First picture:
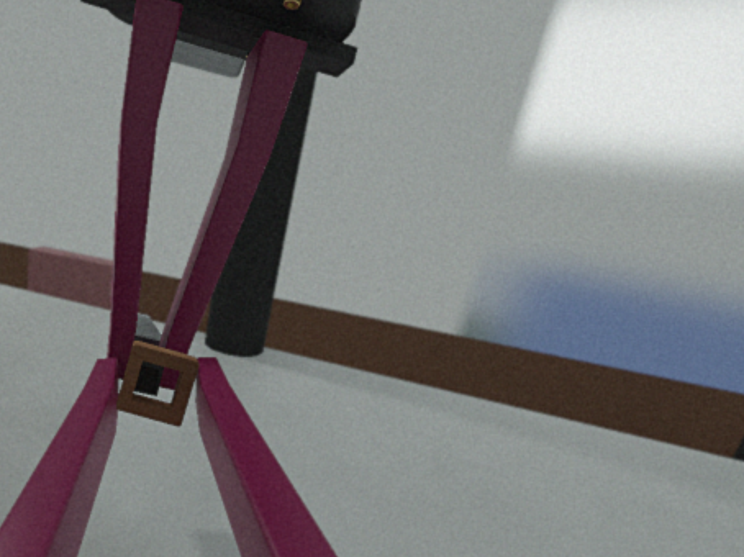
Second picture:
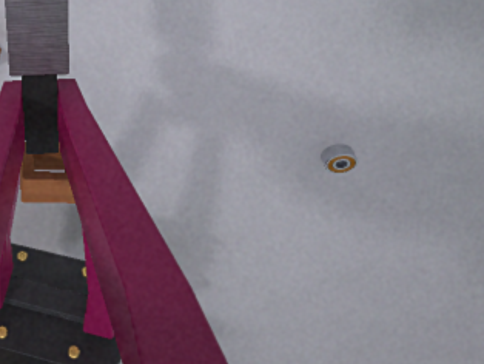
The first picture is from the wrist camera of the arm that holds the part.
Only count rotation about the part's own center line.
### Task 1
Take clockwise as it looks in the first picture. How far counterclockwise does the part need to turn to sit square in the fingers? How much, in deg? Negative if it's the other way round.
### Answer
16
